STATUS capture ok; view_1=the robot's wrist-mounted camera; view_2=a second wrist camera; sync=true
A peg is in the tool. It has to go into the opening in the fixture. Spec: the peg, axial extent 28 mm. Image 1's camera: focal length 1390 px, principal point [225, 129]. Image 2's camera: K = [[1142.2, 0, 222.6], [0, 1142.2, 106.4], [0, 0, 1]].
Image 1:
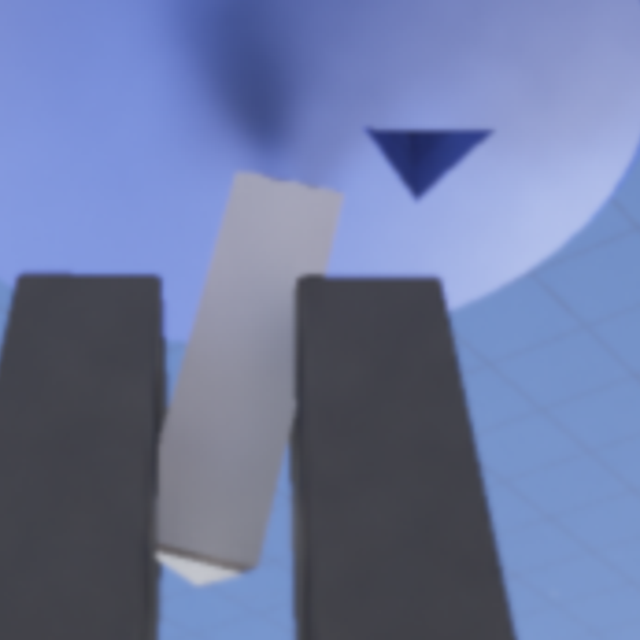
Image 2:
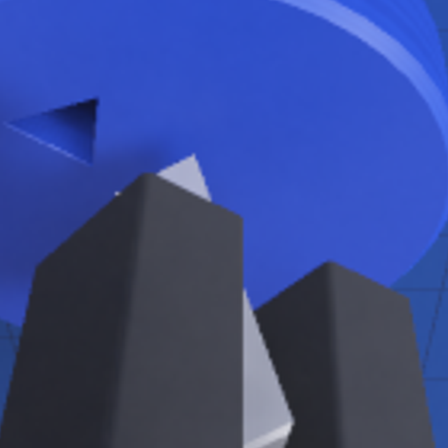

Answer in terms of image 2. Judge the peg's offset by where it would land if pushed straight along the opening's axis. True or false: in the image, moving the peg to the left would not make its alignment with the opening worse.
True

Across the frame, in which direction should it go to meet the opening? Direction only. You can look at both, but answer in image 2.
left

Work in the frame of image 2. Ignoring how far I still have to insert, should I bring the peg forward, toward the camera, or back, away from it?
I should bring it forward.

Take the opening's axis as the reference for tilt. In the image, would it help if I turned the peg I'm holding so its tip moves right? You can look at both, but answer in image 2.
Yes

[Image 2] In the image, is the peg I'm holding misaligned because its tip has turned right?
No
